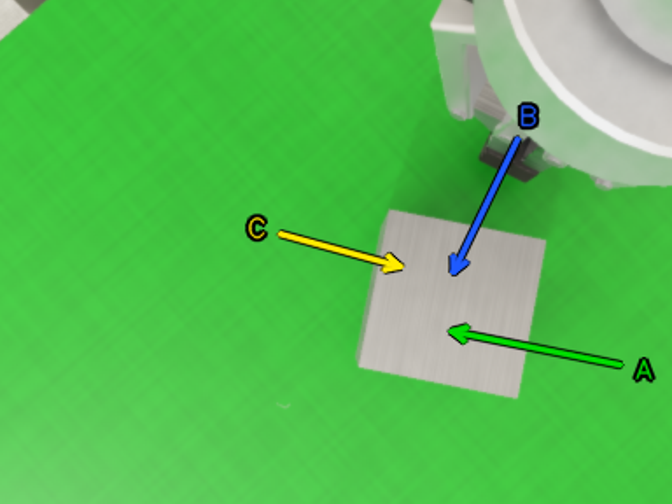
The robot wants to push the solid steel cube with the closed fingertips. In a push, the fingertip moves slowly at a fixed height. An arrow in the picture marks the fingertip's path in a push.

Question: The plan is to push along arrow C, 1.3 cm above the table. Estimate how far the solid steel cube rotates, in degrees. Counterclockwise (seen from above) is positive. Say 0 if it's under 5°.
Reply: -15
